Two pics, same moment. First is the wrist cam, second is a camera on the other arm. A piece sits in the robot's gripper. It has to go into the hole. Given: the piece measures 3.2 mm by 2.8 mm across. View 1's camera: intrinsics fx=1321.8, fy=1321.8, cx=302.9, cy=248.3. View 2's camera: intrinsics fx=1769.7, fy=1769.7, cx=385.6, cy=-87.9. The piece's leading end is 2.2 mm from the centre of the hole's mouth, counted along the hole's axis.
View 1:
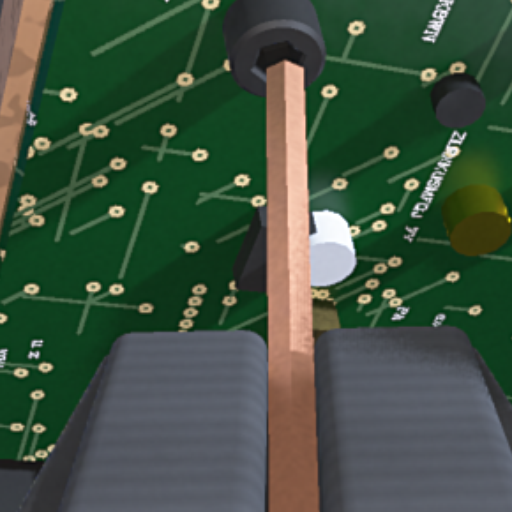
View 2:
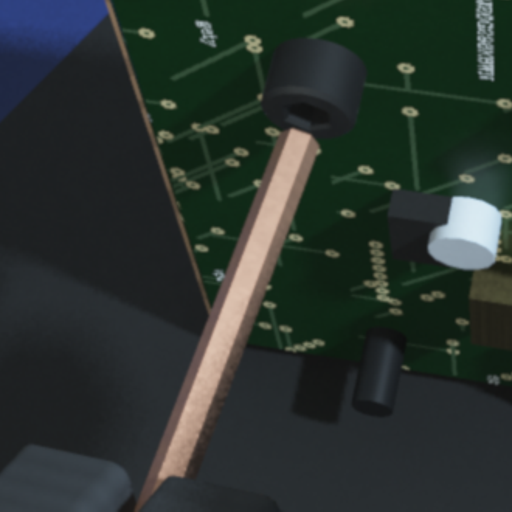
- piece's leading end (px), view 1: (285, 75)
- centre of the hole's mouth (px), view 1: (278, 63)
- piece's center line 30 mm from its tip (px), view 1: (291, 389)
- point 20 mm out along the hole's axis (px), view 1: (320, 245)
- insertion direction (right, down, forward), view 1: [-0.15, -0.72, 0.68]
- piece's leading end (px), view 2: (300, 137)
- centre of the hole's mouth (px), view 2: (306, 116)
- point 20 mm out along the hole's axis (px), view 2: (247, 353)
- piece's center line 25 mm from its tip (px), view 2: (184, 443)
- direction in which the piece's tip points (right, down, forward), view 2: [0.30, -0.80, 0.51]
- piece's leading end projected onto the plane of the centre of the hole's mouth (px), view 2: (306, 113)
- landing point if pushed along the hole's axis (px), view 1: (280, 57)

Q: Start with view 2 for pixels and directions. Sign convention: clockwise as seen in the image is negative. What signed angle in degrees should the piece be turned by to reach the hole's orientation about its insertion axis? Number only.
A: -19

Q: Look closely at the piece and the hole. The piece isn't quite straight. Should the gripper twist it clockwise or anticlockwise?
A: clockwise

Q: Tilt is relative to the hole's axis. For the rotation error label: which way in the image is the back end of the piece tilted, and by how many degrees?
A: Left, 6°

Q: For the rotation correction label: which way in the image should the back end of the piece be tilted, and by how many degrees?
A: Right, 6°

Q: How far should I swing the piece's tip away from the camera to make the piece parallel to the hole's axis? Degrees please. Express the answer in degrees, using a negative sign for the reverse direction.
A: 5

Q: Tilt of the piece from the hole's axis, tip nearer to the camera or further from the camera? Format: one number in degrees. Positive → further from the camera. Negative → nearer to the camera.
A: -5

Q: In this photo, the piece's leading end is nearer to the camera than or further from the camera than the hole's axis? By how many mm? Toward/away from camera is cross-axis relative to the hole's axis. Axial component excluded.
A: nearer, 0.5 mm

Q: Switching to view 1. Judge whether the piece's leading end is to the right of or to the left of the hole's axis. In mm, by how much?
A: right, 0.3 mm
